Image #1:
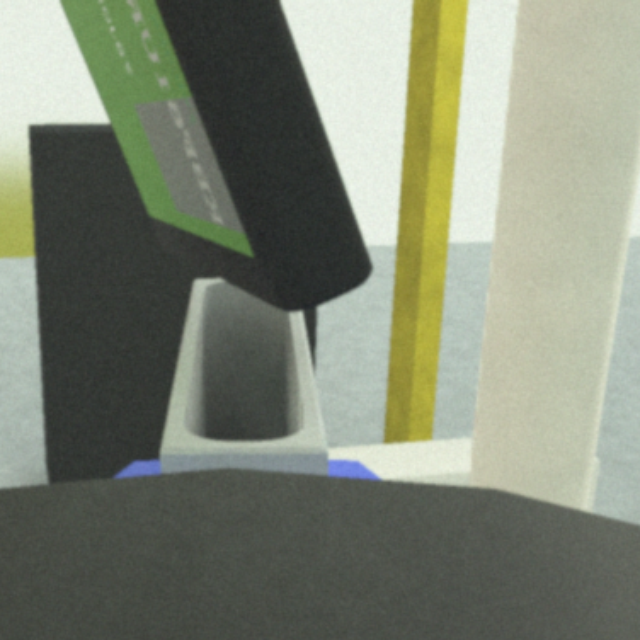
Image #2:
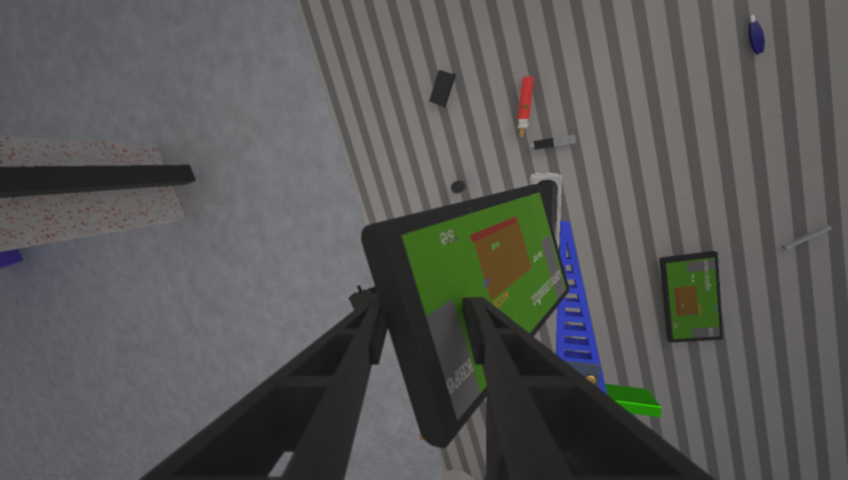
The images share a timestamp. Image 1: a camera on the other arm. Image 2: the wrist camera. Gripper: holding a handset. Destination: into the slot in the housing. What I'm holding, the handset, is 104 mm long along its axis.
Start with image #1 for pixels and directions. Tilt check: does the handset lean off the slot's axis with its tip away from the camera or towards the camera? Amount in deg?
1 deg away

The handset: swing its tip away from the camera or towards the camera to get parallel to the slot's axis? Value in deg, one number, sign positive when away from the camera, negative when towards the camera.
-1

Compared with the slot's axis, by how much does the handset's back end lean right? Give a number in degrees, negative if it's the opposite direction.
-21

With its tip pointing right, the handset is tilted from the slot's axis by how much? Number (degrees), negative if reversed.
21
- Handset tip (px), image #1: (247, 259)

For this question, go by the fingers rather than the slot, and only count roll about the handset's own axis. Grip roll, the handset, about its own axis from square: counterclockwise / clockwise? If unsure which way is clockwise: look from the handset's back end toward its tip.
Counterclockwise
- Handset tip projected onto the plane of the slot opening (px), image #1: (248, 341)
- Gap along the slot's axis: 8.9 mm
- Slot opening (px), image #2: (544, 236)

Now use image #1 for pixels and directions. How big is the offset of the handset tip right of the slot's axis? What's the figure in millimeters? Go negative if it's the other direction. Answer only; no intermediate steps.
0.4
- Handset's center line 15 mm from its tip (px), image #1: (193, 121)
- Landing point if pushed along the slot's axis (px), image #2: (545, 236)
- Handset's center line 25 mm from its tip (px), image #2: (527, 253)
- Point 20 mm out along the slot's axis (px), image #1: (243, 150)
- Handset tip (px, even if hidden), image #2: (546, 240)

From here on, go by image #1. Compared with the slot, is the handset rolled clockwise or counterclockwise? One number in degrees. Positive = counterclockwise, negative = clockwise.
17
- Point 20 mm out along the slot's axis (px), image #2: (547, 246)
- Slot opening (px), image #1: (244, 342)

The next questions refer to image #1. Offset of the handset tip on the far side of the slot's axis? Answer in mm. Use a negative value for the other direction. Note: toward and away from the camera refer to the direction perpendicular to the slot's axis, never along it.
0.2

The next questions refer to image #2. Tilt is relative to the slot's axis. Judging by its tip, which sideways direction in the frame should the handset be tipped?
Left
